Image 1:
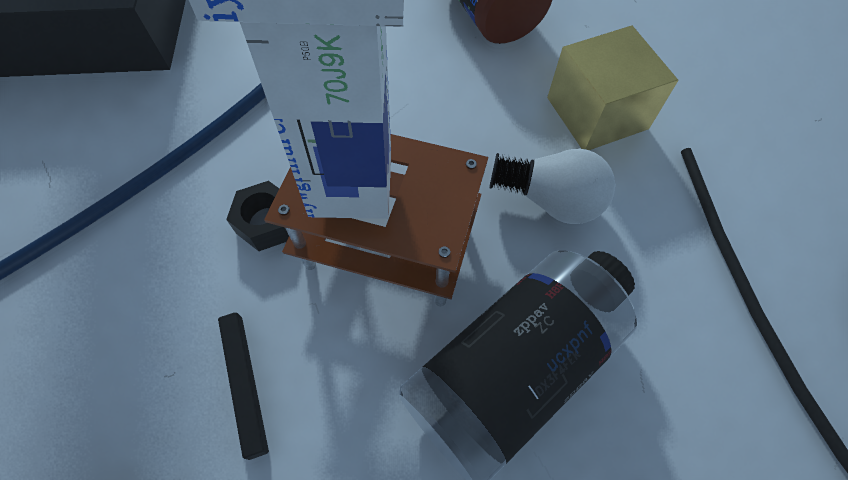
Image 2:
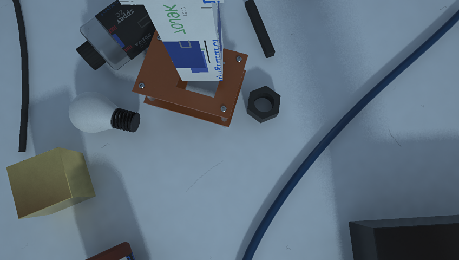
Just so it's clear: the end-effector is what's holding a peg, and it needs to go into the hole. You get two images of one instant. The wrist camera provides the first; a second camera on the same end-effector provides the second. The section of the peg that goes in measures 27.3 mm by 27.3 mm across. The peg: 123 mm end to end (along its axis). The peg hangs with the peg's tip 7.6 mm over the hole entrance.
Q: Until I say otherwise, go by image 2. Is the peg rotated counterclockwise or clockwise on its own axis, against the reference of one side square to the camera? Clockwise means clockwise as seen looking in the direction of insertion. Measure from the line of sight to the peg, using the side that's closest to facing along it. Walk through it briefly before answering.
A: Across its tip, its midline runs from (184, 63) to (222, 62)
Square to the camera, that would run from (184, 67) to (221, 57)
So it's rolled about 16° clockwise
Answer: Clockwise

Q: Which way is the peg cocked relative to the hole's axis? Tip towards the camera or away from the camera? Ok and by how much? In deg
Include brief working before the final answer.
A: If it were straight, the peg would be seen about 26° from end-on
It's seen about 27° from end-on
Its top leans 27 - 26 = 1° away from the camera, so its tip points towards the camera
Answer: 1 degree towards

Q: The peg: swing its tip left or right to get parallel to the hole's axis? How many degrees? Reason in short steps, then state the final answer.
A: Tip at (203, 62)
50 mm back along its center line: (191, 18)
If it were straight, that would be at (194, 19)
The difference has a component of 2.8 px left
At about 1.95 px/mm, that's 2.8 / 1.95 = 1.4 mm
Its top leans asin(1.4 / 50) = 2° that way, so its tip points right
Answer: 2 degrees left

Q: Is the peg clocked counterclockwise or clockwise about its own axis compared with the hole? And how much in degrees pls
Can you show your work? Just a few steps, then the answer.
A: Across its tip, its midline runs from (184, 63) to (222, 62)
Matched to the hole, that would run from (185, 58) to (221, 67)
So it's rolled about 16° counterclockwise
Answer: 16 degrees counterclockwise

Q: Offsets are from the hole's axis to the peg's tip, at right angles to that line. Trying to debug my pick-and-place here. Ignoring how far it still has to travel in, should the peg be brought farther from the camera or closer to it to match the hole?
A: Closer
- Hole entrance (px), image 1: (361, 185)
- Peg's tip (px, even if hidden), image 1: (351, 184)
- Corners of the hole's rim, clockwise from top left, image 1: (338, 146), (409, 163), (385, 226), (311, 207)
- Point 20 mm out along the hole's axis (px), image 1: (354, 152)
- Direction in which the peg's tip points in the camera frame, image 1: [-0.03, 0.44, 0.90]
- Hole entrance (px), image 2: (200, 73)
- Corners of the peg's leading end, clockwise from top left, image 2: (185, 45), (222, 45), (221, 80), (183, 80)
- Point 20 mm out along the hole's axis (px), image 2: (197, 61)
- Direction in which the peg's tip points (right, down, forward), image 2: [0.03, 0.22, 0.97]
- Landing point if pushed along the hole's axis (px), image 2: (204, 67)
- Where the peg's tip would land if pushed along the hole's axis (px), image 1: (354, 196)
